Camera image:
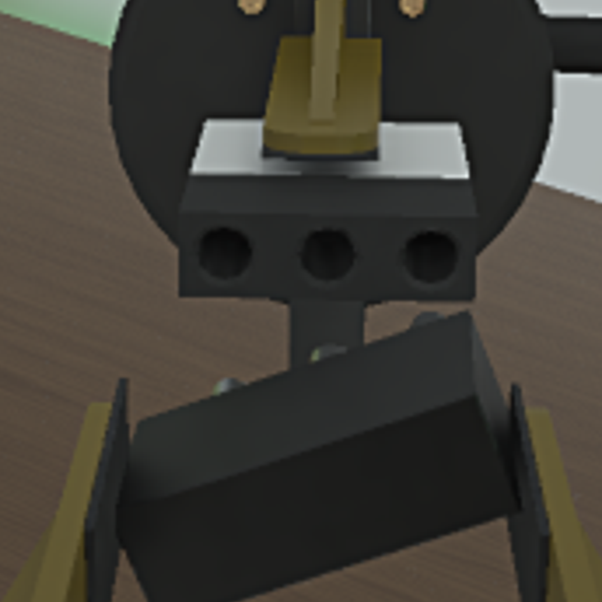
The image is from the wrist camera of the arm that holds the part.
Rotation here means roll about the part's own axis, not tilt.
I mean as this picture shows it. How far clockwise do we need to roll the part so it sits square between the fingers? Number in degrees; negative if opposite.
21.9

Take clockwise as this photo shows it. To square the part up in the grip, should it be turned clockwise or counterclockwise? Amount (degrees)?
21.9 degrees clockwise

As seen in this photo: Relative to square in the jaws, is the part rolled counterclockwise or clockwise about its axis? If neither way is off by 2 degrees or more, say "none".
Counterclockwise

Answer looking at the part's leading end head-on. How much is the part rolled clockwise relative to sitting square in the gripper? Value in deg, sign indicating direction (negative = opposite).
21.9
